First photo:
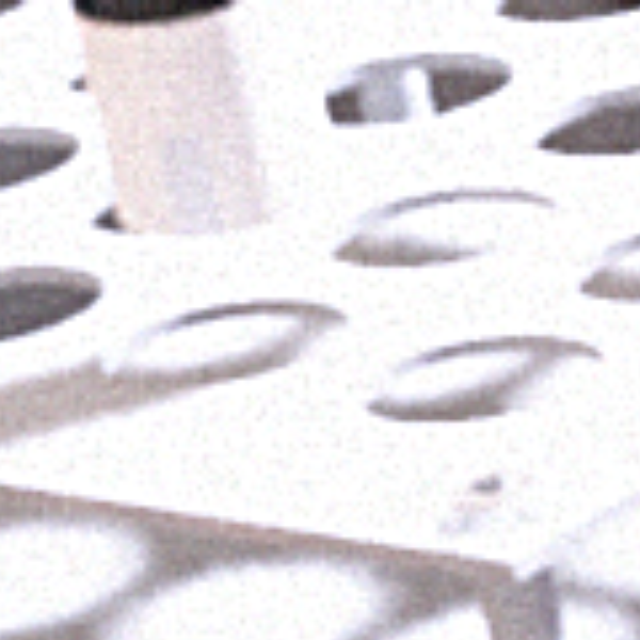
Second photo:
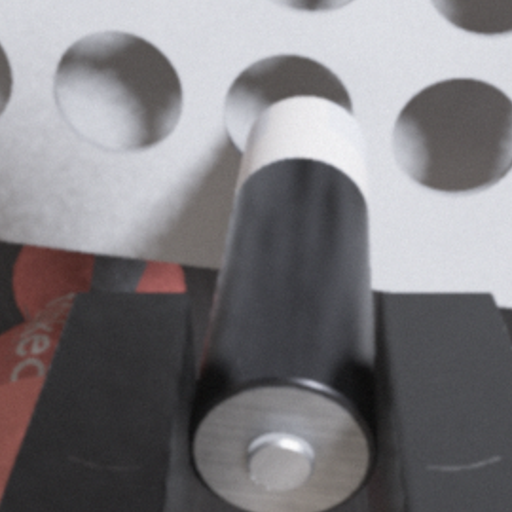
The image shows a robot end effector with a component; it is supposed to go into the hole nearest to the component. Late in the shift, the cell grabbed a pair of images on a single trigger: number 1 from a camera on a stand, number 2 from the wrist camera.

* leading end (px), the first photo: (229, 203)
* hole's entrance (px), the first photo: (228, 342)
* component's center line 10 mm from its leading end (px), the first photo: (195, 60)
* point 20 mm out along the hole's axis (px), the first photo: (166, 55)
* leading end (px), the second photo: (305, 152)
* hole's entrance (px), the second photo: (288, 117)
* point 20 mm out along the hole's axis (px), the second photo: (278, 188)
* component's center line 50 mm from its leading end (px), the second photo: (280, 455)
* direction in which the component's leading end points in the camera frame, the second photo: [0.06, -0.53, 0.85]
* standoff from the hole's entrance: 1.00 cm
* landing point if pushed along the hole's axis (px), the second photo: (308, 118)
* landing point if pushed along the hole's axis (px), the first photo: (260, 345)

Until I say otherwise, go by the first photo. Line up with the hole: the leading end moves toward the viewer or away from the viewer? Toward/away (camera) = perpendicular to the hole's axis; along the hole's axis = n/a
away

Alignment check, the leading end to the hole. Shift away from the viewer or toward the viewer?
away

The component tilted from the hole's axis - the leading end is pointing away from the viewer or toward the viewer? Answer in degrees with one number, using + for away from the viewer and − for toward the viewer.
1

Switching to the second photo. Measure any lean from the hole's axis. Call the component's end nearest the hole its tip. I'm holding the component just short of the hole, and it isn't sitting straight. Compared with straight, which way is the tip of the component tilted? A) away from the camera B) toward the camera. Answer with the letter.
B

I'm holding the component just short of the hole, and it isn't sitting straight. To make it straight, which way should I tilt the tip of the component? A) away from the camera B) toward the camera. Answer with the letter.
A

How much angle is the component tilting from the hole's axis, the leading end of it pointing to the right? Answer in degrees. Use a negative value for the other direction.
0
